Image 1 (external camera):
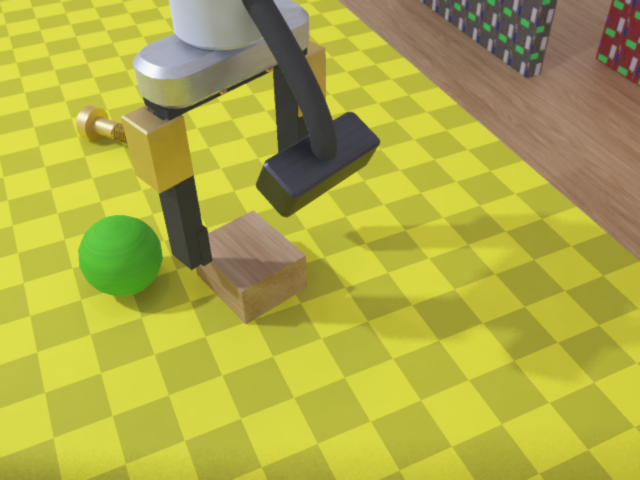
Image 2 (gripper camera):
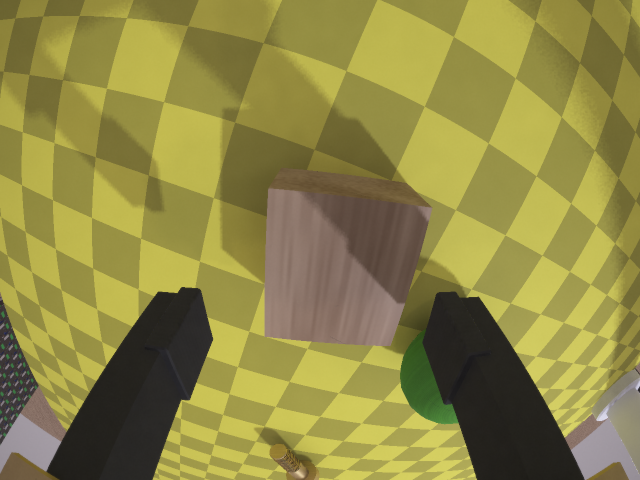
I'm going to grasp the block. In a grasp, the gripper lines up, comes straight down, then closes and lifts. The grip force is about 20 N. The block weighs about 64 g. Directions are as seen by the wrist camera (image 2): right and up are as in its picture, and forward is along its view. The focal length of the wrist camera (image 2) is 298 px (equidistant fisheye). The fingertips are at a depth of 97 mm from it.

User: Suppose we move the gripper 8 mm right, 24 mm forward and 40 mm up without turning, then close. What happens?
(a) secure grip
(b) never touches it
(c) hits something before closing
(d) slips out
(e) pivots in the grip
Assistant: a
